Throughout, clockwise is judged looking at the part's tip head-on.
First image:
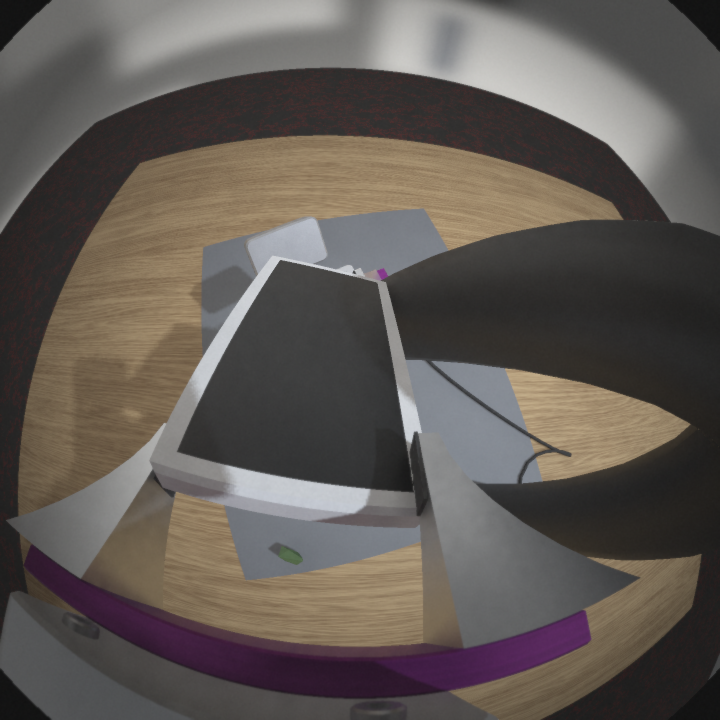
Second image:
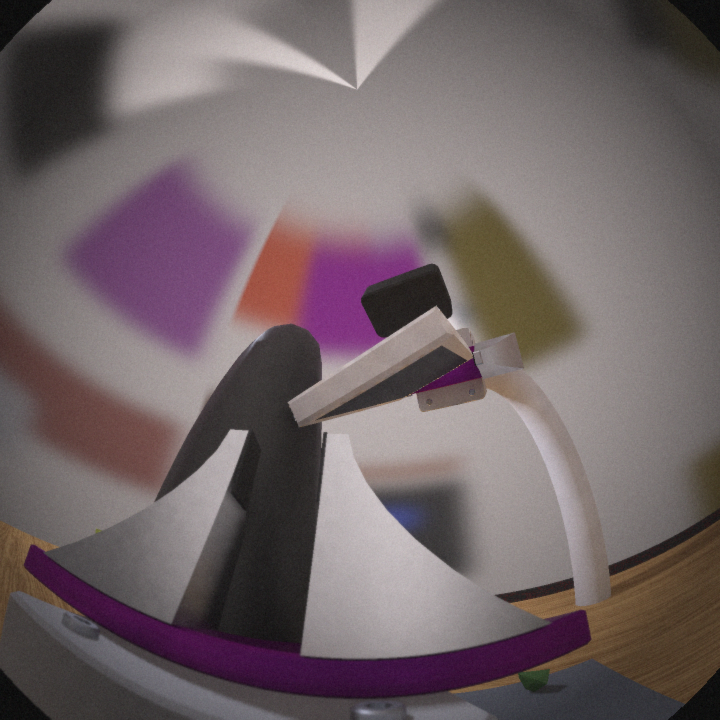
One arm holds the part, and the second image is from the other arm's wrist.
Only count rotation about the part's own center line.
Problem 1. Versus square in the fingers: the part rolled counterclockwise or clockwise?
counterclockwise

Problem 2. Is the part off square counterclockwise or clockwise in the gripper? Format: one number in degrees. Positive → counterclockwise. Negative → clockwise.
+16

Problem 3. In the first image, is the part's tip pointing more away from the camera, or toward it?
away
